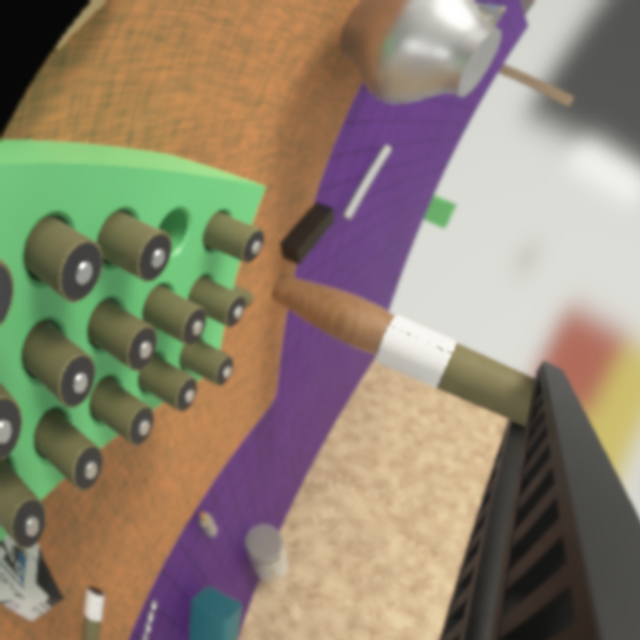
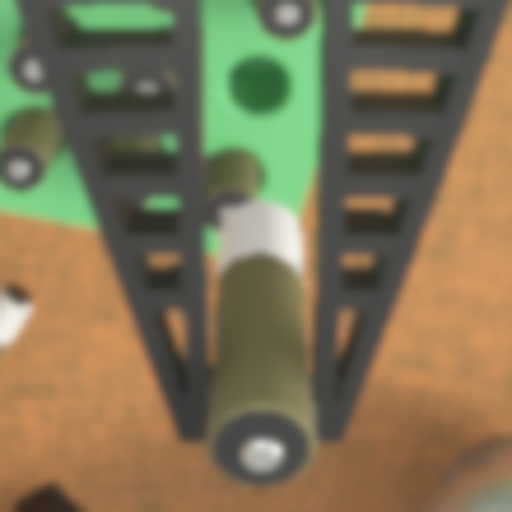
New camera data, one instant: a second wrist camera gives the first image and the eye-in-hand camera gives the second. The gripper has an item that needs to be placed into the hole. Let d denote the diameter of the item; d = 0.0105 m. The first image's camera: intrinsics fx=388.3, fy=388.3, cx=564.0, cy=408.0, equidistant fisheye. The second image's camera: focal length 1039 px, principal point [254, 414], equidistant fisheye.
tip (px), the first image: [385, 338]
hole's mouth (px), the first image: [173, 233]
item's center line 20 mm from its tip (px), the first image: [471, 376]
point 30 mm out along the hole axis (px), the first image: [250, 267]
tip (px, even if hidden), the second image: [259, 235]
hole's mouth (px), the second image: [257, 86]
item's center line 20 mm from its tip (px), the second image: [260, 316]
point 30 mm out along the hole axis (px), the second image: [257, 146]
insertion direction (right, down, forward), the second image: [0.00, -0.61, 0.79]
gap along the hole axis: 69.5 mm
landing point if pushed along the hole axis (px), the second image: [257, 67]
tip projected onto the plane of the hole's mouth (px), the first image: [163, 237]
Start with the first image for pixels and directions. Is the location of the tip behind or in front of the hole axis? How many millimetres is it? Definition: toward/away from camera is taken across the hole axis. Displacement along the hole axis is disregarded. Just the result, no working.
3.5 mm in front
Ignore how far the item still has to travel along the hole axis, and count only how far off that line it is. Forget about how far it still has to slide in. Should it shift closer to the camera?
No
